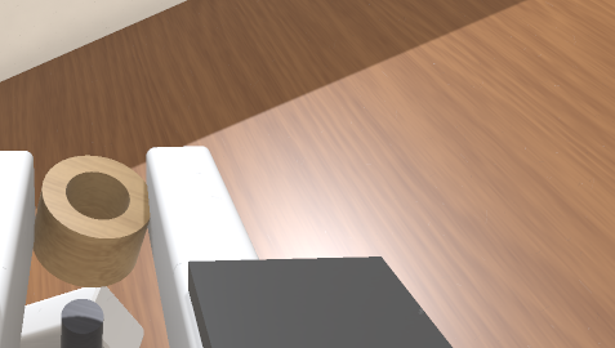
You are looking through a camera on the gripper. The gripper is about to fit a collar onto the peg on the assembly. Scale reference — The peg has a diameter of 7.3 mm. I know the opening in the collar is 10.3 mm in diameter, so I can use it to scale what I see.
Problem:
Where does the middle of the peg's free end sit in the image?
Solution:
(82, 315)
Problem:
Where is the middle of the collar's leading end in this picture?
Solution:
(84, 245)
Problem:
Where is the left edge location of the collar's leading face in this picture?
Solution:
(31, 237)
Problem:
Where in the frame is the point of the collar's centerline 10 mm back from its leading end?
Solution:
(95, 202)
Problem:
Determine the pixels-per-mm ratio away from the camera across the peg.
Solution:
4.8
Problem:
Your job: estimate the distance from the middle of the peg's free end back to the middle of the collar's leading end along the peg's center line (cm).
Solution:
1.53 cm
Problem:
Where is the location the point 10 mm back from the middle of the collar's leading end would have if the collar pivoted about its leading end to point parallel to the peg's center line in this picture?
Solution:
(86, 201)
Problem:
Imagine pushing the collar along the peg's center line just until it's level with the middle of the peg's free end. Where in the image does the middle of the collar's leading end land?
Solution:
(83, 305)
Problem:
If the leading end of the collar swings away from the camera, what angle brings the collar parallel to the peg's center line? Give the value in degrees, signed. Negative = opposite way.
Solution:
0
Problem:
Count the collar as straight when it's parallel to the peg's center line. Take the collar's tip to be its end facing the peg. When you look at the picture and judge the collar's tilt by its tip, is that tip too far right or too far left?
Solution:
The tip is too far left.
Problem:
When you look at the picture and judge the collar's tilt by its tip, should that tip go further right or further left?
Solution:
The tip should go further right.
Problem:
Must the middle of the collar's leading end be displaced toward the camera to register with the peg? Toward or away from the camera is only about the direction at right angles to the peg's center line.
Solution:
Yes
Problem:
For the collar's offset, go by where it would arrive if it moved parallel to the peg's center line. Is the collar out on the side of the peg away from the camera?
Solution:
Yes
